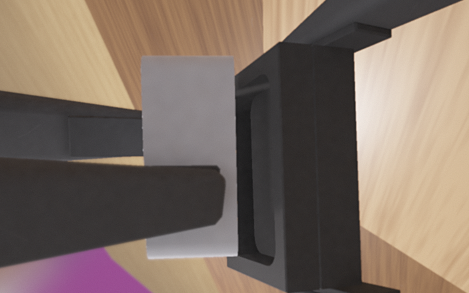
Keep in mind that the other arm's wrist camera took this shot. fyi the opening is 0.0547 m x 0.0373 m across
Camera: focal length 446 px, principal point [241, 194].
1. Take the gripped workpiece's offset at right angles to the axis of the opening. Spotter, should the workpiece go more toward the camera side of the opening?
No

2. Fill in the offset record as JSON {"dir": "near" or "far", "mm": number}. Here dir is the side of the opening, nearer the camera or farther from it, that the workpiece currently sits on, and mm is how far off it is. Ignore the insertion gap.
{"dir": "near", "mm": 5.1}

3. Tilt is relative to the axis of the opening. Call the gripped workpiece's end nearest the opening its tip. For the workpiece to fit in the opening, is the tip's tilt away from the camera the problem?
No

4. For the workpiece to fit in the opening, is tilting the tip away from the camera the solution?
Yes

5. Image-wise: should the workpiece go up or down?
Down
